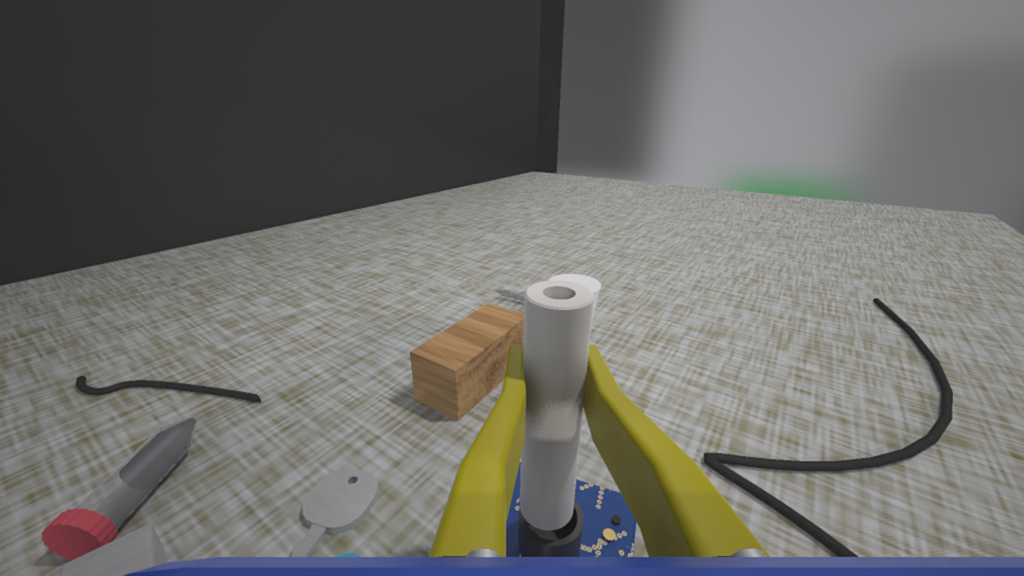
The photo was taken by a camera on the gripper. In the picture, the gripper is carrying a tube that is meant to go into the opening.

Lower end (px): [546, 505]
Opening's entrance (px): [550, 514]
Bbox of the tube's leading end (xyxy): [519, 483, 572, 530]
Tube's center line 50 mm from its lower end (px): [553, 382]
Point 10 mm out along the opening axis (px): [552, 493]
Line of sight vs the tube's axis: 39°
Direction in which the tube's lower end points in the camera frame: [0.00, 0.92, 0.40]
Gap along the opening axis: 6.5 mm
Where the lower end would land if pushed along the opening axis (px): [545, 518]
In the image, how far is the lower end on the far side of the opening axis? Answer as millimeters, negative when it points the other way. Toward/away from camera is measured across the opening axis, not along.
-1.9
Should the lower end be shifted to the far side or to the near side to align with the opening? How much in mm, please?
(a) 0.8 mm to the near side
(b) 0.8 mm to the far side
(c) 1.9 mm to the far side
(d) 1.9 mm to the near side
c
